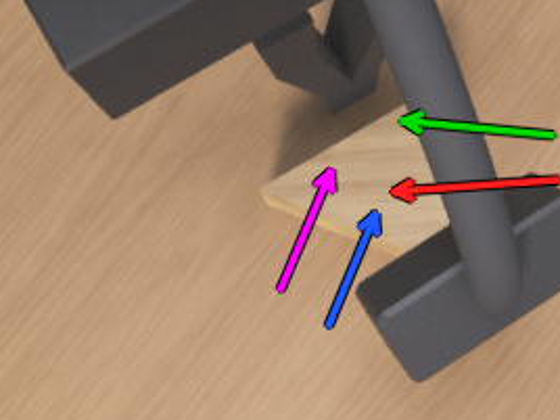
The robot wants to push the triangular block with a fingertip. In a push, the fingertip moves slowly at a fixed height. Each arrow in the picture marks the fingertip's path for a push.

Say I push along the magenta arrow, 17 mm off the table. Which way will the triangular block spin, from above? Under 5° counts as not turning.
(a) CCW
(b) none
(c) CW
c

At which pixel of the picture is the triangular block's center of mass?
[384, 188]

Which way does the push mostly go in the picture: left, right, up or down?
up

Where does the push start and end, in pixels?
From [280, 289] to [330, 171]
